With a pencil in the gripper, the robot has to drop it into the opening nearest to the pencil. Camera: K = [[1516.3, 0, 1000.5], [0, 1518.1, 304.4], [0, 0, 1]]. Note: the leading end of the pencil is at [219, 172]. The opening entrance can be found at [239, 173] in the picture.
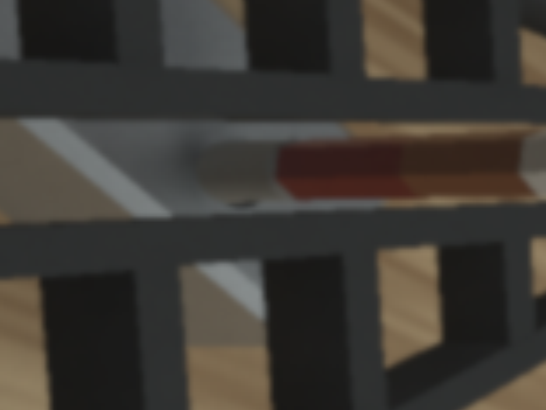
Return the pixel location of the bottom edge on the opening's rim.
[245, 208]

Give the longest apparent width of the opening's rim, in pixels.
72

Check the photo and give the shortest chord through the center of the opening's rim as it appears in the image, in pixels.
64

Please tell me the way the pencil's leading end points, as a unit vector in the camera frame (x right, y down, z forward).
[-0.88, -0.02, 0.48]

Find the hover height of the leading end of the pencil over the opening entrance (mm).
1.3

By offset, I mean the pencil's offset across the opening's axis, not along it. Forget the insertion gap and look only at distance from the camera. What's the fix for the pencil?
Move it away from the camera.

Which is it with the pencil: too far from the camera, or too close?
Too close to the camera, 3.4 mm.

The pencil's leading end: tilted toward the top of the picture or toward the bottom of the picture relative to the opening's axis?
up
